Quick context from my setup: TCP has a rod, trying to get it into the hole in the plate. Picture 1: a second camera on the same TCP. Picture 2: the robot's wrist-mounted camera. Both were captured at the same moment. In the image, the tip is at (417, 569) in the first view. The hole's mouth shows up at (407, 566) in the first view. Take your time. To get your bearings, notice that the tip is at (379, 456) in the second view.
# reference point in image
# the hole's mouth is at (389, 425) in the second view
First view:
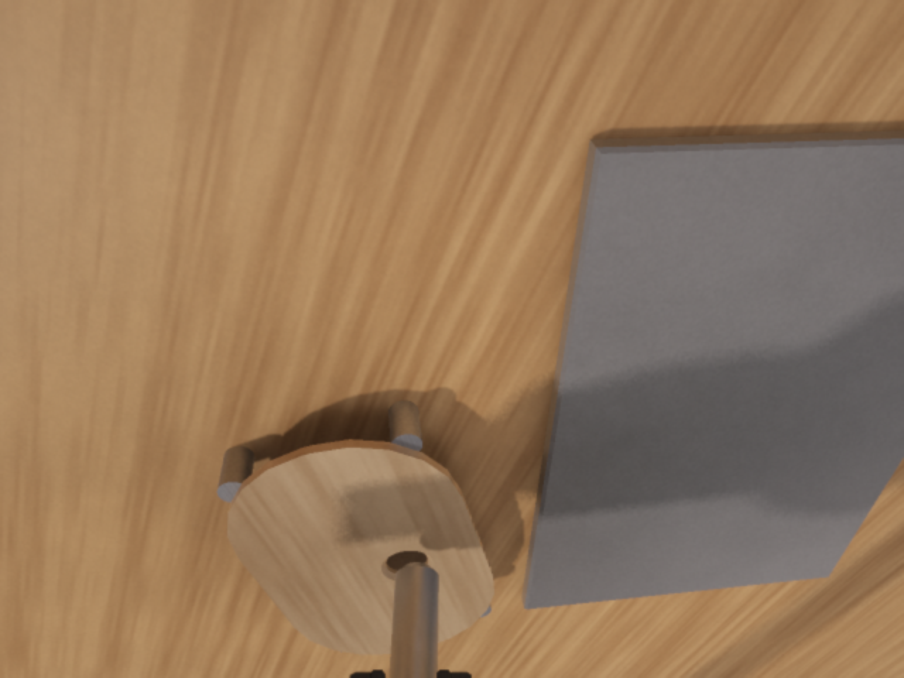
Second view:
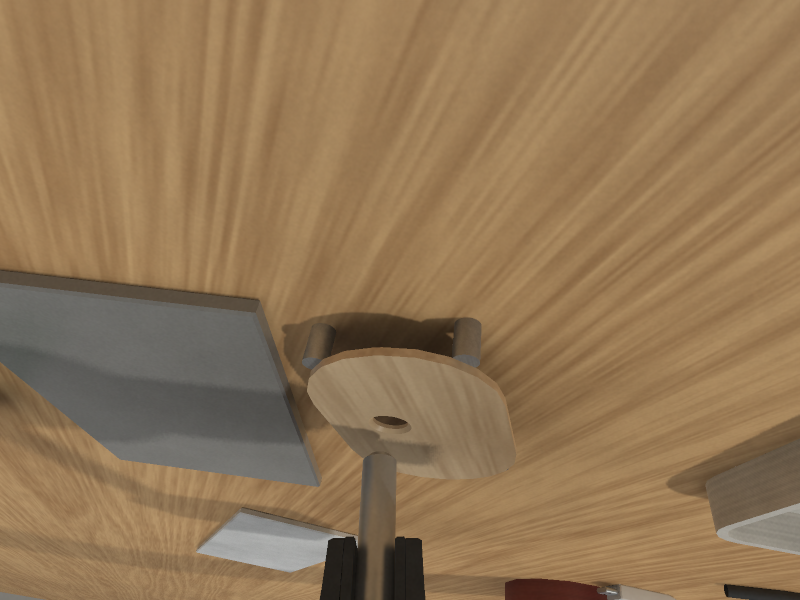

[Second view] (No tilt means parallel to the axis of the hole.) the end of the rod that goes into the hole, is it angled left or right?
left
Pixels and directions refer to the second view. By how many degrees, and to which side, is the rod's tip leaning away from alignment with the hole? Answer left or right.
6 degrees, left
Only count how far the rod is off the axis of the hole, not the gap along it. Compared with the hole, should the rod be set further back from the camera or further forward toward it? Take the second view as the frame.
Further forward
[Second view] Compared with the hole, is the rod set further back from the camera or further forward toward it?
Further back
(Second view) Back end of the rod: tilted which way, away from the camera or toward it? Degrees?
Toward the camera, 8°
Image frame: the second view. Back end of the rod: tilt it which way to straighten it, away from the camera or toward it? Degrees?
Away from the camera, 8°
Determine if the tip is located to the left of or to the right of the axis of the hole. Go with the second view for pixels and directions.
Left
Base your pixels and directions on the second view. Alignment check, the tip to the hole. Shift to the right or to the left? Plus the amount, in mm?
Right, 1.1 mm
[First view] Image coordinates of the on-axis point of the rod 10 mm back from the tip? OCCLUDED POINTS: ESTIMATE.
(415, 628)
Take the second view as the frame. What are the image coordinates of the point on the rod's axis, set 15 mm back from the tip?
(377, 526)
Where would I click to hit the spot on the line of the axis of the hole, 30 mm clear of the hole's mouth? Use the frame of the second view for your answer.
(365, 581)
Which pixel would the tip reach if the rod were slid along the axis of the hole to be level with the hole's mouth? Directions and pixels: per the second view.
(383, 435)
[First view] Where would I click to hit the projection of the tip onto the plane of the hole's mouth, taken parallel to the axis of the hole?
(415, 544)
